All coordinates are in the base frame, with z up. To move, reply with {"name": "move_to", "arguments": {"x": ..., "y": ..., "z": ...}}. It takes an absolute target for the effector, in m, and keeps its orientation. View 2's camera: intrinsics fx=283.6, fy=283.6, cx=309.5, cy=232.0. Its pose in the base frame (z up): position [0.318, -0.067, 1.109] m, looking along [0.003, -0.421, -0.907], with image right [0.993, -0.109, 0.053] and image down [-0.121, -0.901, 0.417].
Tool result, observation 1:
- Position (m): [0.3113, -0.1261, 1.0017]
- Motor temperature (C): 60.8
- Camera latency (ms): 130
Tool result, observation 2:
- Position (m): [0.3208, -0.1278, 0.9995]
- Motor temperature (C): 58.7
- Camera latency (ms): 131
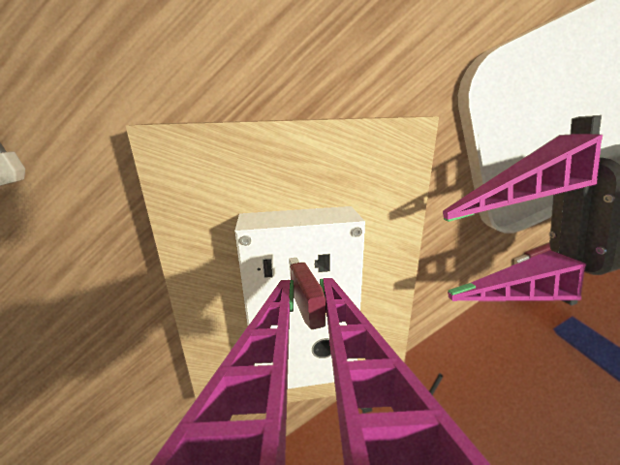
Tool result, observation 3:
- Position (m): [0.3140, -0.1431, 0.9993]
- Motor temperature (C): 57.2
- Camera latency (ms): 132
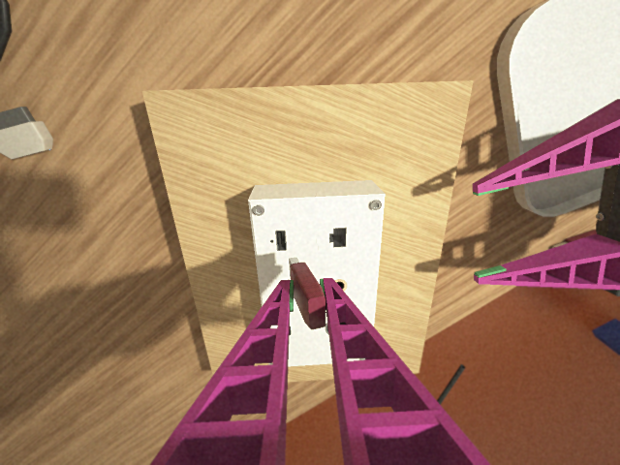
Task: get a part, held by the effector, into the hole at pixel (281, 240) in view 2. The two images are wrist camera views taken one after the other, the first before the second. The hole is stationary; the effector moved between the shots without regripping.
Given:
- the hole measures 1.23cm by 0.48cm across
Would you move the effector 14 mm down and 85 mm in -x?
{"name": "move_to", "arguments": {"x": 0.2290, "y": -0.1431, "z": 0.9853}}
